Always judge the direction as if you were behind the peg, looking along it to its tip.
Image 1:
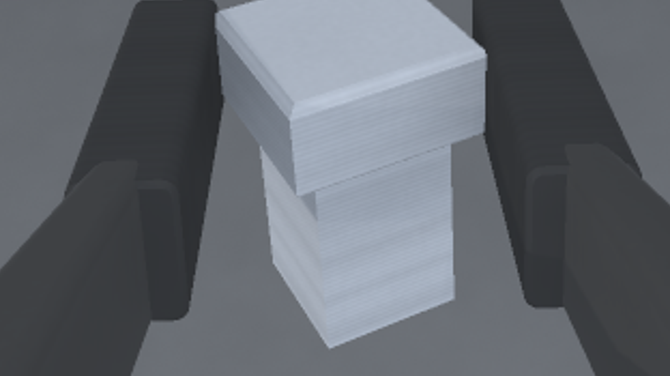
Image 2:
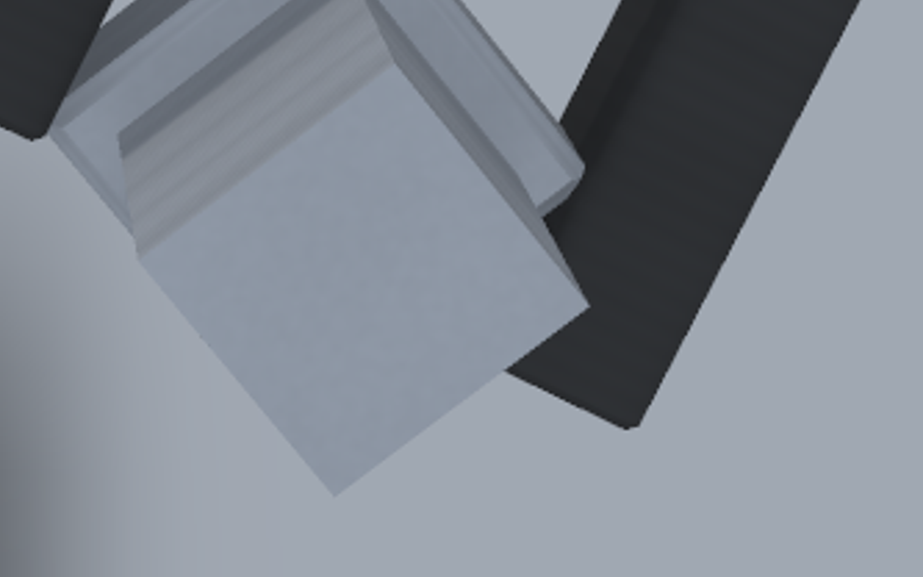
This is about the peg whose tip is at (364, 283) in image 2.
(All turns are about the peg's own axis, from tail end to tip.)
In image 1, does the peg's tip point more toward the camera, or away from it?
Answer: away

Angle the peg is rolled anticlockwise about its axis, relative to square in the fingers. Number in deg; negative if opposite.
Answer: 25

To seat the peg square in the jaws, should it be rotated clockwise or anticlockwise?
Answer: clockwise

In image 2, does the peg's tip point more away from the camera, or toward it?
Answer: toward
